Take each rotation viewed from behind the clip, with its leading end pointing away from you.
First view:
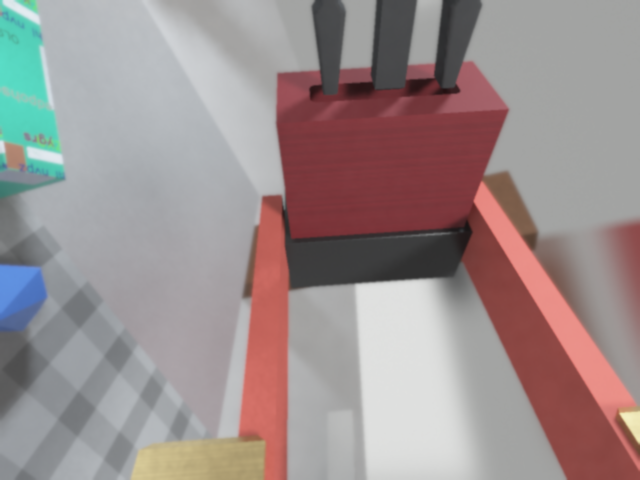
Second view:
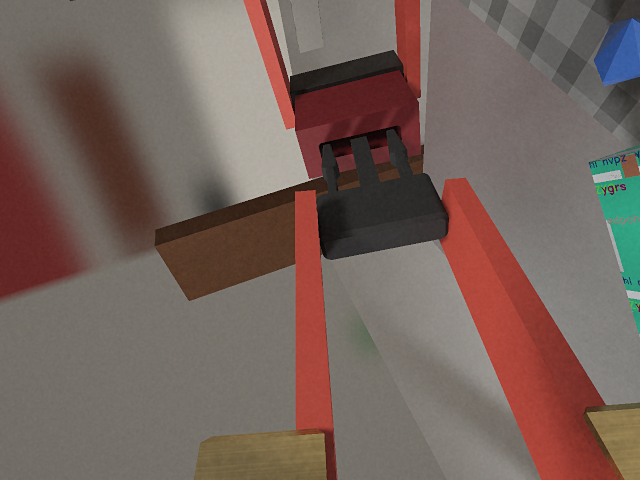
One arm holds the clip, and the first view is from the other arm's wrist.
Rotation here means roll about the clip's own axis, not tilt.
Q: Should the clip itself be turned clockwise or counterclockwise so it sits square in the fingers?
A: Clockwise
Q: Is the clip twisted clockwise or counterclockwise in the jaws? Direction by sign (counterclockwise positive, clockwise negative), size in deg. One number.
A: 9
